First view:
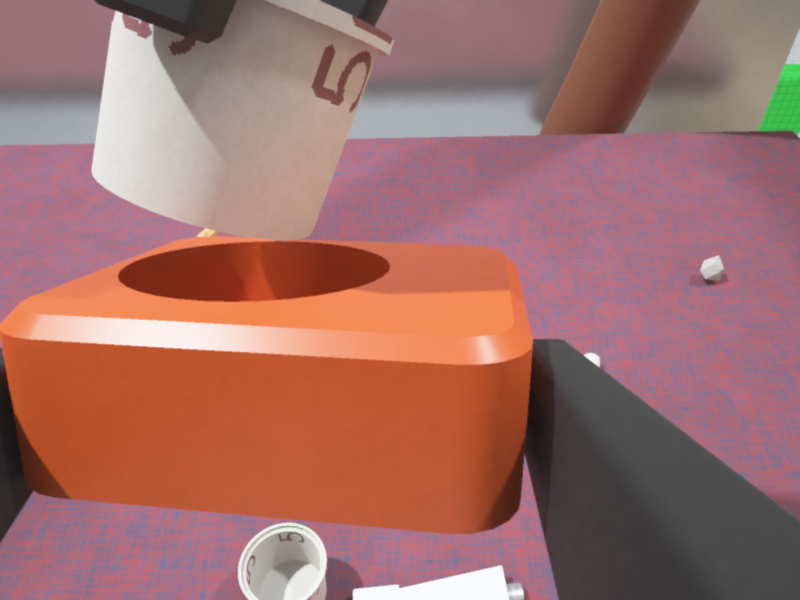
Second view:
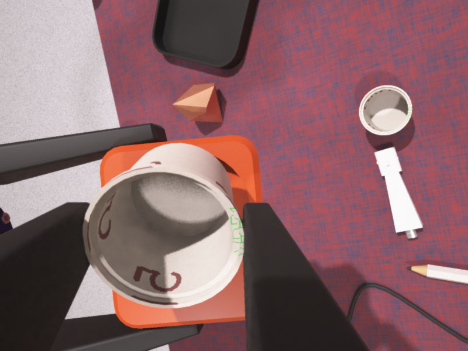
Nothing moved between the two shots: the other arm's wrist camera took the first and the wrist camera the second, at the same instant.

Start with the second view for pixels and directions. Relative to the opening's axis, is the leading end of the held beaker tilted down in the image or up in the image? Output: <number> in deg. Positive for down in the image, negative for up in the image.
-19
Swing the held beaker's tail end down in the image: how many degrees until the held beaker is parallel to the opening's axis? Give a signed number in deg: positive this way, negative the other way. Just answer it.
-19
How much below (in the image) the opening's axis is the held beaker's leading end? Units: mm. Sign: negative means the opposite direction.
-6.4
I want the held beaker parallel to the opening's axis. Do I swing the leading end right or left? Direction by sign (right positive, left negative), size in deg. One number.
2
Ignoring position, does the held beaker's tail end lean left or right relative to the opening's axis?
Right
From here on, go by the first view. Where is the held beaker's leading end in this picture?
[209, 198]
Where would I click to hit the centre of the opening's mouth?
[259, 265]
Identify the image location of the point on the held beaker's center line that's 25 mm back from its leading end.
[255, 15]
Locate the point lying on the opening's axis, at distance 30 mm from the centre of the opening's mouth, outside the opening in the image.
[248, 43]
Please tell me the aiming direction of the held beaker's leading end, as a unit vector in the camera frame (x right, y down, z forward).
[-0.33, 0.90, 0.29]
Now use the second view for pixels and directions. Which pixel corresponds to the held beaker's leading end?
[180, 192]
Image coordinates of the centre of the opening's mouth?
[190, 210]
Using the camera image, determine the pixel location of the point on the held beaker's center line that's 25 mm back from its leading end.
[166, 236]
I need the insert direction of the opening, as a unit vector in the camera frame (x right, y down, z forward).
[0.03, -0.03, 1.00]
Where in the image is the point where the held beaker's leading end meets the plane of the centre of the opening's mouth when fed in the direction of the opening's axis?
[185, 190]
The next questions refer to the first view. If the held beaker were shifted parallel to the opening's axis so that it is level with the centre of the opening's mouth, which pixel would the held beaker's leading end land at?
[213, 265]
